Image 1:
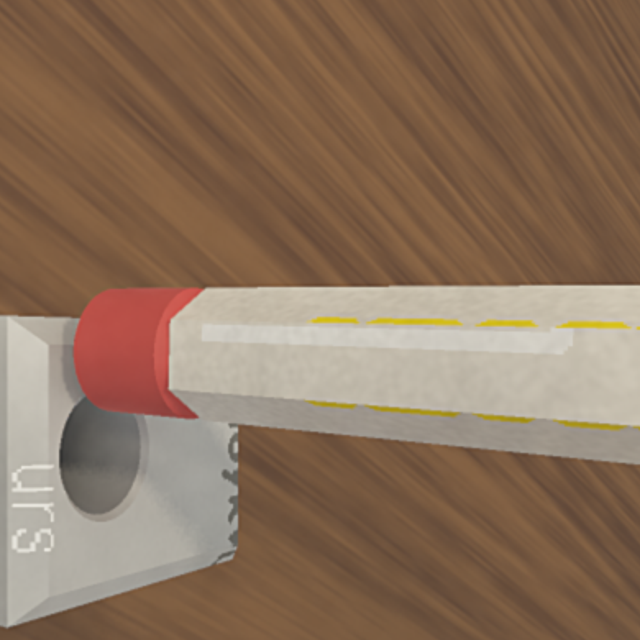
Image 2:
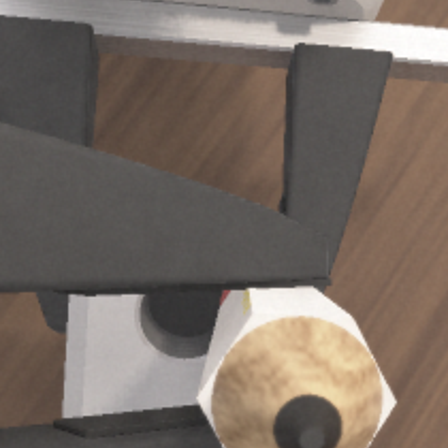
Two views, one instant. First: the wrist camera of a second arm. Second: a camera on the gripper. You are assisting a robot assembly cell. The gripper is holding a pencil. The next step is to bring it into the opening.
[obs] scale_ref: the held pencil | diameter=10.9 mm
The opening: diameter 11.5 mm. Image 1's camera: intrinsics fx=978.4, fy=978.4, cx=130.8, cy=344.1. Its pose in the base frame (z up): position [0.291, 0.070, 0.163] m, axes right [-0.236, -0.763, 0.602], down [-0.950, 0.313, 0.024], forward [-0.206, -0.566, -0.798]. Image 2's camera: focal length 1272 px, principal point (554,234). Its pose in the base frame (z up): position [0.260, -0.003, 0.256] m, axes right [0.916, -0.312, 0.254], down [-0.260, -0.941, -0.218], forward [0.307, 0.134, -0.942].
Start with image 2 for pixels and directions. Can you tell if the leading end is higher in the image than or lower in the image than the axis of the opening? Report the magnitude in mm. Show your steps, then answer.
Leading end at (265,304), opening at (186,314)
Gap along the axis ≈ 1.5 mm
Pushed straight in, it lands at (264,304)
Its miss has a component of 8.6 px toward the top of the picture
Scale that way ≈ 7.85 px/mm
Offset = 8.6 / 7.85 = 1.1 mm
Final answer: higher, 1.1 mm
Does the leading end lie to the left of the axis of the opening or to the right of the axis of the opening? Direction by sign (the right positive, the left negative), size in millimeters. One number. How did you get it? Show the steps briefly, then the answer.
Leading end at (265,304), opening at (186,314)
Gap along the axis ≈ 1.5 mm
Pushed straight in, it lands at (264,304)
Its miss has a component of 77.7 px to the right
Scale that way ≈ 8.11 px/mm
Offset = 77.7 / 8.11 = 9.6 mm
Final answer: +9.6
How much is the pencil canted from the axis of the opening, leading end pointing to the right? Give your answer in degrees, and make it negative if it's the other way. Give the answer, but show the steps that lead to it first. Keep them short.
Leading end at (265,304)
50 mm back along its center line: (276,336)
If it were straight, that would be at (294,343)
The difference has a component of 18.1 px to the left
At about 11.44 px/mm, that's 18.1 / 11.44 = 1.6 mm
Its tail end leans asin(1.6 / 50) = 2° that way, so its leading end points to the right
Final answer: +2
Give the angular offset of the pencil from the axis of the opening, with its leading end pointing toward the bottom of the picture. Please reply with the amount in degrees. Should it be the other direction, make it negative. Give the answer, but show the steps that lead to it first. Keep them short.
Leading end at (265,304)
50 mm back along its center line: (276,336)
If it were straight, that would be at (294,343)
The difference has a component of 7.2 px toward the top of the picture
At about 11.2 px/mm, that's 7.2 / 11.2 = 0.6 mm
Its tail end leans asin(0.6 / 50) = 1° that way, so its leading end points toward the bottom of the picture
Final answer: +1
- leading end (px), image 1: (107,349)
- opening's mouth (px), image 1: (106,452)
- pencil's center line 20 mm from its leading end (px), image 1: (303,358)
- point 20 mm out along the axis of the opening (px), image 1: (297,470)
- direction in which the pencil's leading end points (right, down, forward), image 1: [-0.76, -0.03, 0.64]
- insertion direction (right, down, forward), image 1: [-0.77, 0.00, 0.64]
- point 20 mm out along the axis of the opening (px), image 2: (185,327)
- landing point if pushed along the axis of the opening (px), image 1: (94,349)
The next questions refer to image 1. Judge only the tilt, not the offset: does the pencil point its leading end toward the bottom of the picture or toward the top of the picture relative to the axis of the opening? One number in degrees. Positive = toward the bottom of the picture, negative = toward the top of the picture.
-2
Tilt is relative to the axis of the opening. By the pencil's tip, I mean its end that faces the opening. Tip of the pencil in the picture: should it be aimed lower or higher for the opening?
lower
